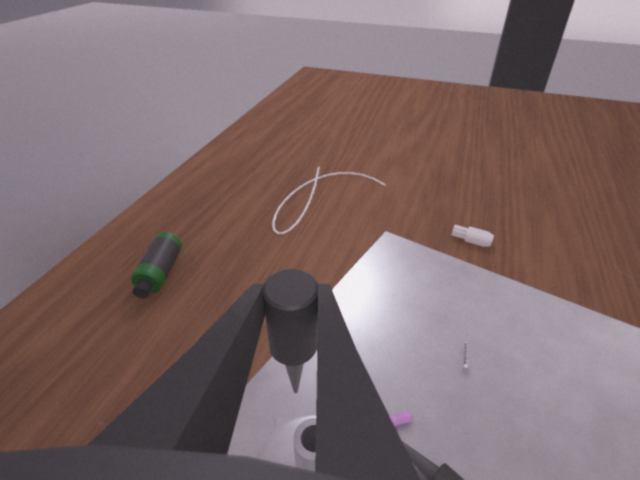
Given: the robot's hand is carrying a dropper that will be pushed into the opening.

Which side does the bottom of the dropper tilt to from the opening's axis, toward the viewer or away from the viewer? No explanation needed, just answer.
away
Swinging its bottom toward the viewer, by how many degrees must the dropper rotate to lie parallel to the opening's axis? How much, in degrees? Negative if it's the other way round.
2
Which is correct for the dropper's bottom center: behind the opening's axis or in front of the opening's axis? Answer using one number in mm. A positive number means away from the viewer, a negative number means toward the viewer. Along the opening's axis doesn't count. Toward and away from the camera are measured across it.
20.7
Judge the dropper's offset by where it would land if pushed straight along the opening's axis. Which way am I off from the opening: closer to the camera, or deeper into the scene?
Deeper into the scene.
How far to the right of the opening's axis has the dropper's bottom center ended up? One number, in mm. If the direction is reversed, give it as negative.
-7.6
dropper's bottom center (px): (295, 391)
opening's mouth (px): (314, 438)
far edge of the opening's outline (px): (313, 424)
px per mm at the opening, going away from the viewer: 2.3
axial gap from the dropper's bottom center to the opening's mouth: 3.9 mm
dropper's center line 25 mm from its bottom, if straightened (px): (293, 358)
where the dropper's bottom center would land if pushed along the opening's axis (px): (296, 395)
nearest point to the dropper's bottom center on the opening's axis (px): (314, 433)
